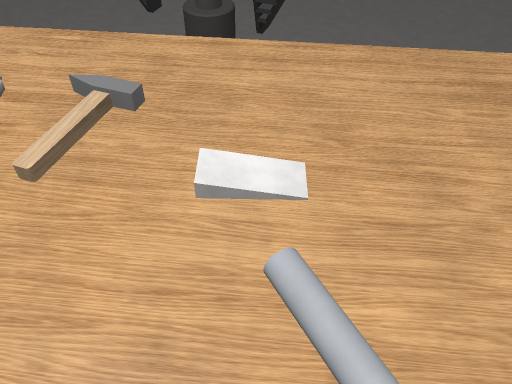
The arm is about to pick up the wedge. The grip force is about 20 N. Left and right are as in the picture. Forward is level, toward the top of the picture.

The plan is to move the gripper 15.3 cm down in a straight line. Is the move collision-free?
Yes
